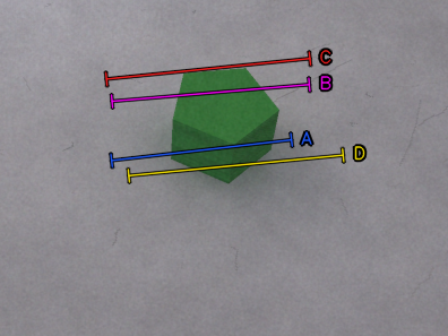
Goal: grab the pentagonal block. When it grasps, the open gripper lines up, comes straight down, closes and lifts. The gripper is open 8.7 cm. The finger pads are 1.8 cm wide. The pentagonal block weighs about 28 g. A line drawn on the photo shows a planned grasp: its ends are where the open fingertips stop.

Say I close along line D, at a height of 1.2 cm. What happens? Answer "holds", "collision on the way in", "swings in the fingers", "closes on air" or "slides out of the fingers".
slides out of the fingers
